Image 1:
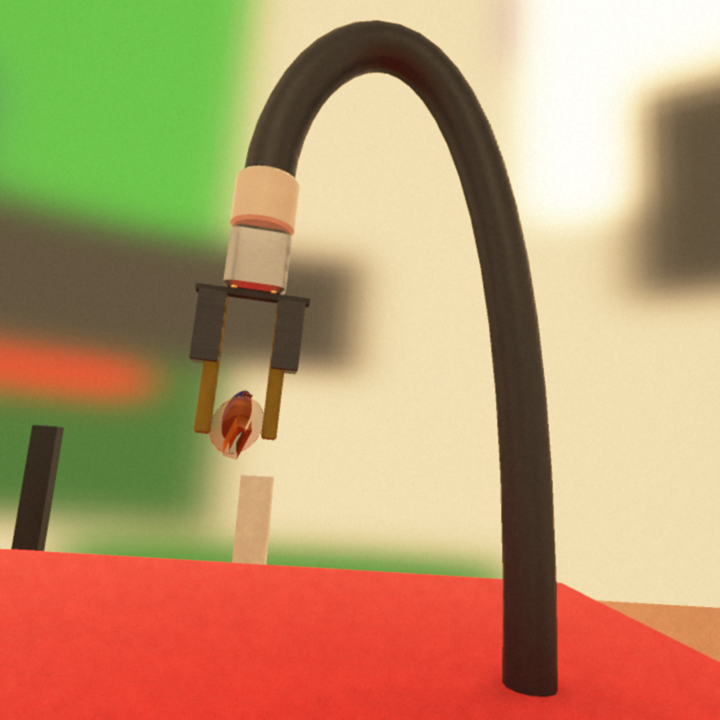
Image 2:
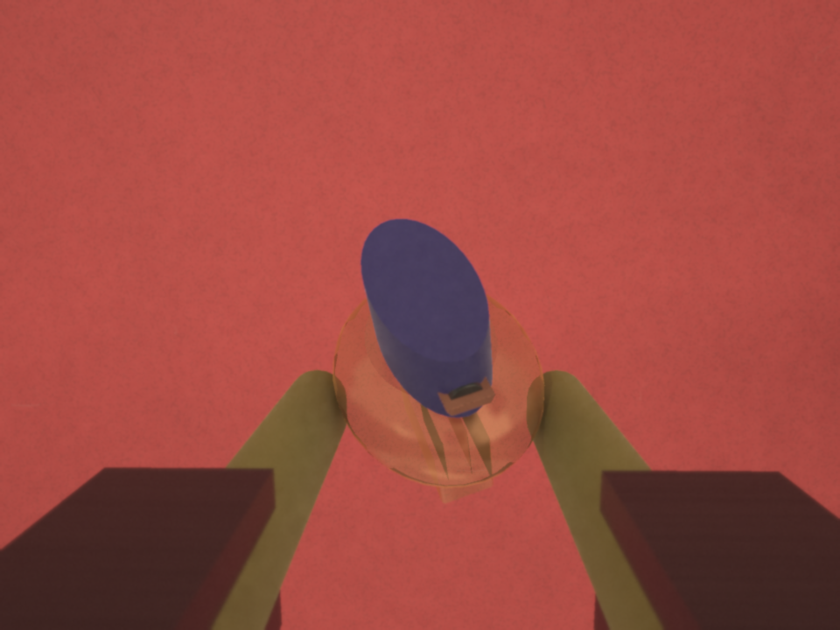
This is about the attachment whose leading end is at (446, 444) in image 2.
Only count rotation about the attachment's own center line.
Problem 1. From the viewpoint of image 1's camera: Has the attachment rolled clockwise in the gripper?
yes

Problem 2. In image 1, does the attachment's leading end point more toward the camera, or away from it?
toward

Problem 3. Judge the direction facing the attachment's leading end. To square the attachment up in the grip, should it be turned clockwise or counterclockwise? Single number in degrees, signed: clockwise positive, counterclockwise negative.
-19

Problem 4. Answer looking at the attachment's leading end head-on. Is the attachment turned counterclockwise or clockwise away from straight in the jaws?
clockwise
